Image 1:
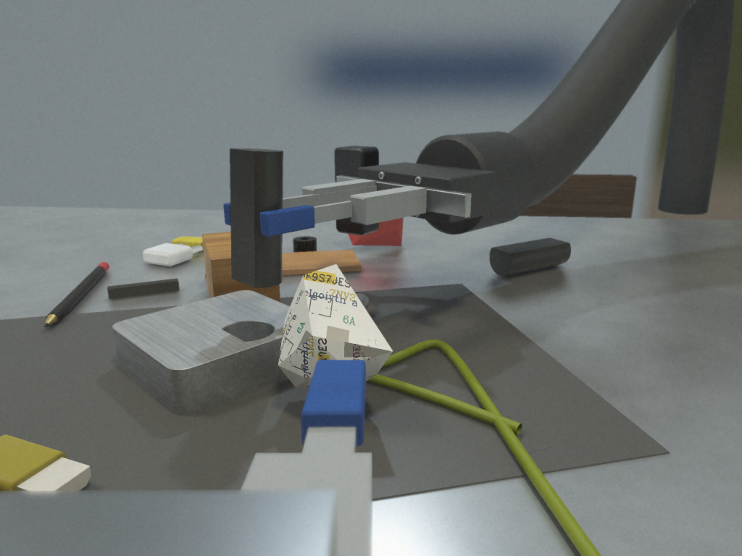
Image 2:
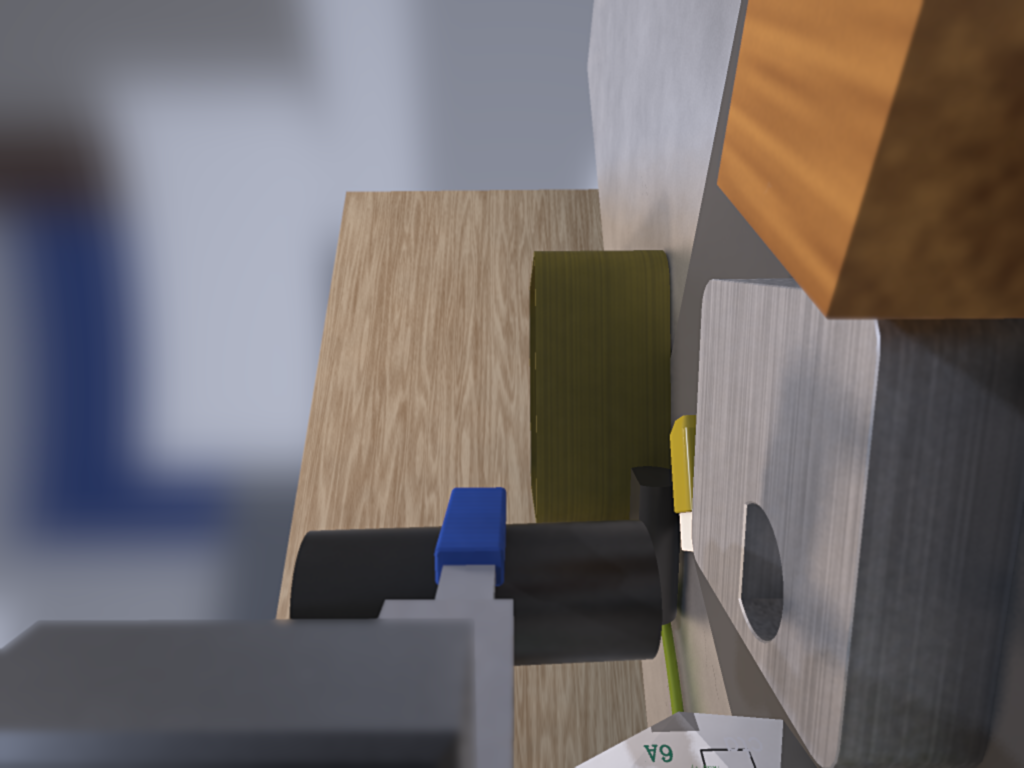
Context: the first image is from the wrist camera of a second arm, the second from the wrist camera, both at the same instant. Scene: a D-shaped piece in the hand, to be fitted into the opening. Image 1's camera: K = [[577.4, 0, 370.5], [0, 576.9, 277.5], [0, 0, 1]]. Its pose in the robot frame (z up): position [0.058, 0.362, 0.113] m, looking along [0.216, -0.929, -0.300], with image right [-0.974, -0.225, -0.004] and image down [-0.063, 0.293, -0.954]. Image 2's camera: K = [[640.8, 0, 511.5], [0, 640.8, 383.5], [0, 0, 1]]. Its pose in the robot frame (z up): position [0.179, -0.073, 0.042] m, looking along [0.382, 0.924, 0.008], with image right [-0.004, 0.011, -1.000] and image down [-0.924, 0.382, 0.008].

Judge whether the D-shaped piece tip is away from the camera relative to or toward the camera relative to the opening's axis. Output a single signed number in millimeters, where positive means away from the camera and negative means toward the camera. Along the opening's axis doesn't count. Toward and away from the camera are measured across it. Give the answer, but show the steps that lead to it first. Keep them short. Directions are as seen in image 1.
Image 1: tip at (255, 281), opening at (247, 330)
Image 2: tip at (642, 587), opening at (755, 570)
Let g be the gap along the axis, d the offset away from image 1's camera, and s the offset to the right in image 1
s ≈ 6.8 mm
In image 1 it looks 27.3 mm out along the axis: 0.93 g + 0.38 d = 27.3
In image 2 it looks 23.8 mm out along the axis: 0.94 g - 0.28 d - 0.17 s = 23.8
Solving: g = 27.7 mm, d = 4.0 mm
So: 4.0
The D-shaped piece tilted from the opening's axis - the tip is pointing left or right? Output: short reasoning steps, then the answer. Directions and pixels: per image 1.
Tip at (255, 281)
50 mm back along its center line: (255, 192)
If it were straight, that would be at (249, 192)
The difference has a component of 5.8 px right
At about 1.89 px/mm, that's 5.8 / 1.89 = 3.1 mm
Its back end leans asin(3.1 / 50) = 4° that way, so its tip points left
So: left
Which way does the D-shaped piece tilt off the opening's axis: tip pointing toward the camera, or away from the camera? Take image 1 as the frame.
toward
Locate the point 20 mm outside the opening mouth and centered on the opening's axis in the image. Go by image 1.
(244, 297)
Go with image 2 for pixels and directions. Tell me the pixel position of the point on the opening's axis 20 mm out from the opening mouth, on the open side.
(669, 570)
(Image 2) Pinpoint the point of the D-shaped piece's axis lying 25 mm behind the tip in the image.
(529, 591)
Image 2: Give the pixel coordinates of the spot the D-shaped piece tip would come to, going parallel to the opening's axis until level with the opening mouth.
(768, 586)
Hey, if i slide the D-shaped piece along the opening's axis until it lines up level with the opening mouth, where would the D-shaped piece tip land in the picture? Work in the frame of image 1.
(258, 326)
